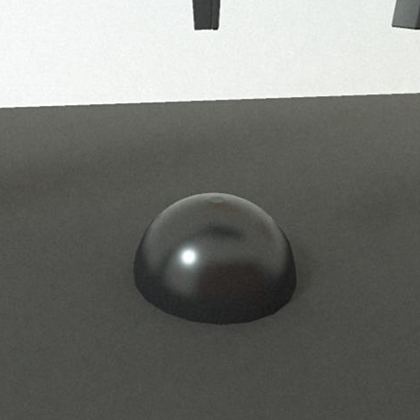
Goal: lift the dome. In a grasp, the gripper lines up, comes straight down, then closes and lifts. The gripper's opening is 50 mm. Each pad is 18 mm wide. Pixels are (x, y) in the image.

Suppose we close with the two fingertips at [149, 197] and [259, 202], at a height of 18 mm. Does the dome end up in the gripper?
No
